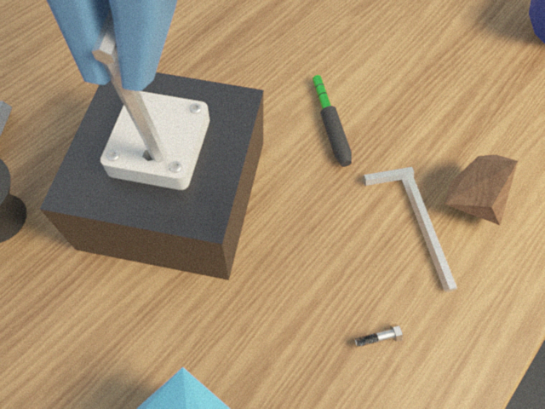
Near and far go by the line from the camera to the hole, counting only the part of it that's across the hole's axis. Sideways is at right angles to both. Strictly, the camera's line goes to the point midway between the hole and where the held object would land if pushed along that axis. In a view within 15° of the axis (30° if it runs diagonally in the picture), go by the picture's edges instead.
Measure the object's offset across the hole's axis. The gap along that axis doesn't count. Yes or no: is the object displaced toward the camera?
Yes
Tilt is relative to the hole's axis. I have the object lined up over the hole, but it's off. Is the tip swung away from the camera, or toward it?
Away from the camera.
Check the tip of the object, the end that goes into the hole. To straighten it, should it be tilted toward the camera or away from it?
Toward the camera
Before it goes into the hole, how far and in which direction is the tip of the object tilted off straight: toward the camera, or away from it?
4.5° away from the camera
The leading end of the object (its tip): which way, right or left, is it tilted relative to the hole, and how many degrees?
Right, 3.9°
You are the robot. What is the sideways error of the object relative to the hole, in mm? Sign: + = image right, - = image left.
+4 mm
